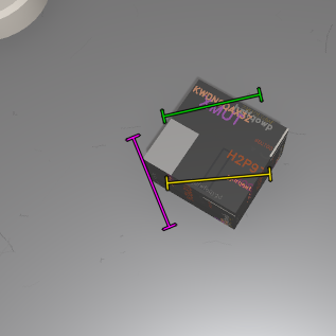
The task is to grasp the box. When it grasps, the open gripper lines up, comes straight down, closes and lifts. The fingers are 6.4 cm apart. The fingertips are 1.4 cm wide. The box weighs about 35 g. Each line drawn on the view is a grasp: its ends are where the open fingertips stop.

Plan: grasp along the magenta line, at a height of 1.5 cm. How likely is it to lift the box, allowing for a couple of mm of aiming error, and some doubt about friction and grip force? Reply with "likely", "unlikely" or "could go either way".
unlikely
